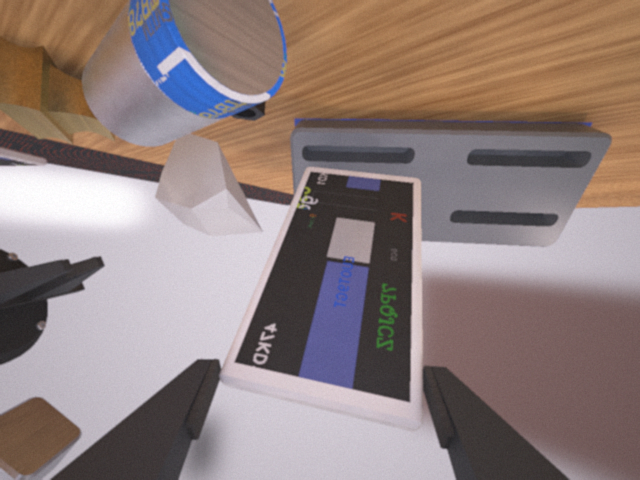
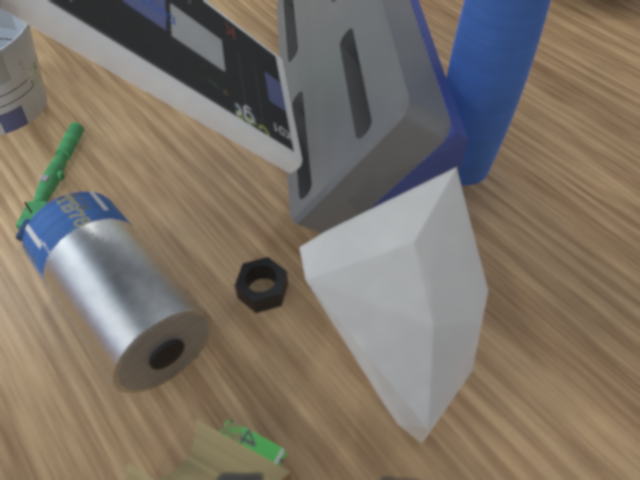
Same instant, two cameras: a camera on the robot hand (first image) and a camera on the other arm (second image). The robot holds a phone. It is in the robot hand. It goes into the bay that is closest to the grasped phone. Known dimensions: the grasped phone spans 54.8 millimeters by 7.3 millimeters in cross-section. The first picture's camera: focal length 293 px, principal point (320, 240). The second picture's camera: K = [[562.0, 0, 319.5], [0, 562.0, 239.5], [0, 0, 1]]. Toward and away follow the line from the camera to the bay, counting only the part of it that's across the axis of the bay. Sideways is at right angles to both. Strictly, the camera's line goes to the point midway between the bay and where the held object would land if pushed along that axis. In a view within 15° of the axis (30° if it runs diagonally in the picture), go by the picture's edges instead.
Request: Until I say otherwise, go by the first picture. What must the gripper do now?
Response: Tilt the phone's back end 9° to the right and 13° nearer to the camera, pivoting on its leading end. Move the phone 1.2 mm to the left and 7.4 mm nearer to the camera. Then push it straight in.

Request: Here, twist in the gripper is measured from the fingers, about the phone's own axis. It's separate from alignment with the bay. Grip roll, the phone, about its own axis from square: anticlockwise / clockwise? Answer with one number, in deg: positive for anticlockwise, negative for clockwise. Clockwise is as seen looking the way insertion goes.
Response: 2
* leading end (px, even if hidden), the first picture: (361, 176)
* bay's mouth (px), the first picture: (357, 154)
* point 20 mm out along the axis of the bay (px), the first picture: (358, 169)
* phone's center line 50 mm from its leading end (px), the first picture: (344, 257)
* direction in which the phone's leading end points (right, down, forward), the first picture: [0.21, -0.74, 0.64]
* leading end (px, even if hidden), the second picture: (286, 113)
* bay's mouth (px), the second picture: (300, 141)
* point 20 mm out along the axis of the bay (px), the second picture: (254, 120)
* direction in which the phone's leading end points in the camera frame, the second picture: [0.64, 0.30, 0.71]
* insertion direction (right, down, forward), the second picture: [0.82, 0.29, 0.50]
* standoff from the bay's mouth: 10.8 mm
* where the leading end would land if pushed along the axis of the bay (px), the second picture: (311, 125)
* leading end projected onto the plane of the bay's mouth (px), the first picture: (360, 168)
